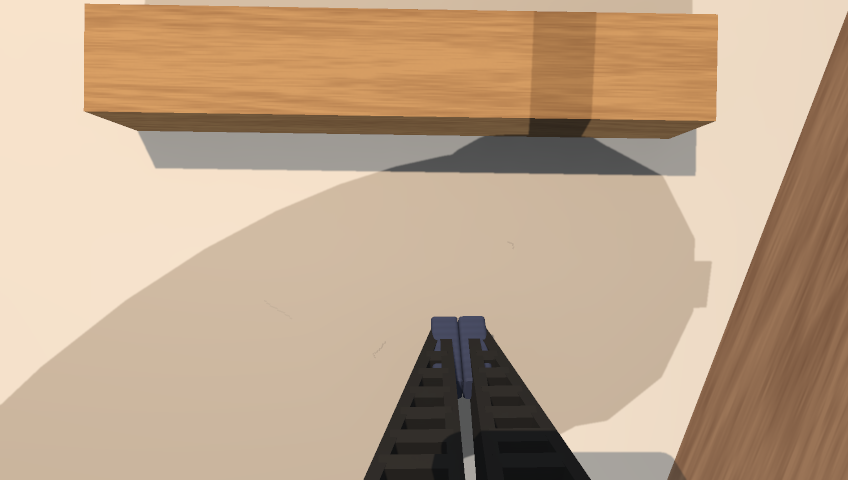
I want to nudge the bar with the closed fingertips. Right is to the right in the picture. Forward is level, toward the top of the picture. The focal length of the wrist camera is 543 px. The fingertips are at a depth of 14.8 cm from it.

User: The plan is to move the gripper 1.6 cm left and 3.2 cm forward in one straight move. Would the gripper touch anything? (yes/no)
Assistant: no

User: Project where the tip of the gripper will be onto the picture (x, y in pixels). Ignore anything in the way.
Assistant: (400, 206)
